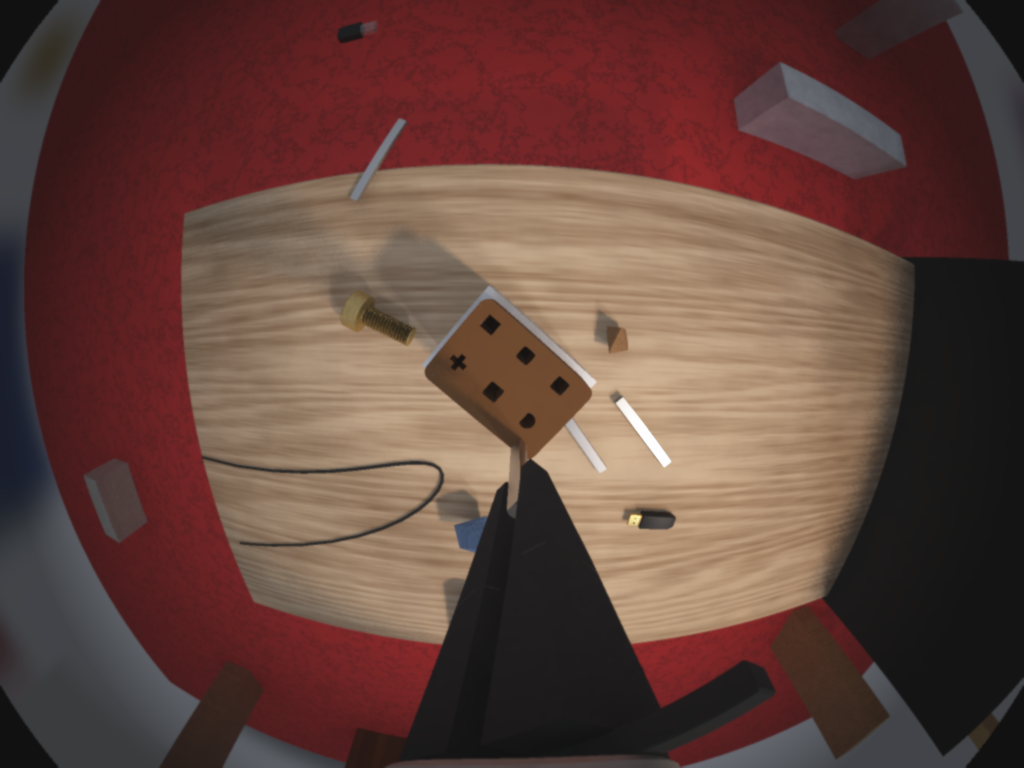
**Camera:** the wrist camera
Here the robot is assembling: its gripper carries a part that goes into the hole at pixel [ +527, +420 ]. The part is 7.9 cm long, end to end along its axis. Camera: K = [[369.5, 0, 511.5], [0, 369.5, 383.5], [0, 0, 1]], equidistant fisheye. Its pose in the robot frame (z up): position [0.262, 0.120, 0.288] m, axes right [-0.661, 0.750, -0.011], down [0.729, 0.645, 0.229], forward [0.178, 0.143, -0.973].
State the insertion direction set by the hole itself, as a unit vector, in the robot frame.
[0.00, 0.00, -1.00]
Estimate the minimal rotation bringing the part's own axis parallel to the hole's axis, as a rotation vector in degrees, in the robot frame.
[-4, 5, 0]
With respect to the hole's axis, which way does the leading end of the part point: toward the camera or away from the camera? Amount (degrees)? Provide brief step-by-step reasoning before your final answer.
If it were straight, the part would be seen about 23° from end-on
It's seen about 17° from end-on
Its back end leans 23 - 17 = 6° toward the camera, so its leading end points away from the camera
Final answer: away, 6°
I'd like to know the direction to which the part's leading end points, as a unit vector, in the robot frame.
[0.08, 0.07, -0.99]
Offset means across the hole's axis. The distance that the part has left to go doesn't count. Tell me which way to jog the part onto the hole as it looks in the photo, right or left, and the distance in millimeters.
Right, 5.6 millimeters
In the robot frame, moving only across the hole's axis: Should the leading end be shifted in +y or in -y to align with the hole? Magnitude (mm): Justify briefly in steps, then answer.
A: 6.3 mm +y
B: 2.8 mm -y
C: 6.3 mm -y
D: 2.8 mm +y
Move right ≈ 5.6 mm, along [-0.70, 0.71, 0.00]
Move away from the camera ≈ -14.7 mm, along [0.71, 0.70, 0.00]
y: 5.6 × 0.71 + -14.7 × 0.7 = -6.3 mm
Final answer: C
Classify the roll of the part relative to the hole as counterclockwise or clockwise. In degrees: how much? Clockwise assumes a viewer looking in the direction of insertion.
0°
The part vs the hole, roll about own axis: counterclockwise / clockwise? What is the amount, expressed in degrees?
0°
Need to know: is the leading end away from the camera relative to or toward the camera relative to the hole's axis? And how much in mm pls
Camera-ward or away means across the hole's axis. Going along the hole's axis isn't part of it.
away, 14.7 mm
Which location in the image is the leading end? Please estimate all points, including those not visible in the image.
(518, 446)
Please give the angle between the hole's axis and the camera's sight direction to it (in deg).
19°
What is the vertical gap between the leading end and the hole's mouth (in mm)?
2.0 mm
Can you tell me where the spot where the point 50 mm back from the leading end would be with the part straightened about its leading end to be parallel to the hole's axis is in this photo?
(518, 490)
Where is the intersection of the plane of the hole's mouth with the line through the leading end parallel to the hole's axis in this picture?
(518, 445)
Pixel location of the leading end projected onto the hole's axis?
(527, 422)
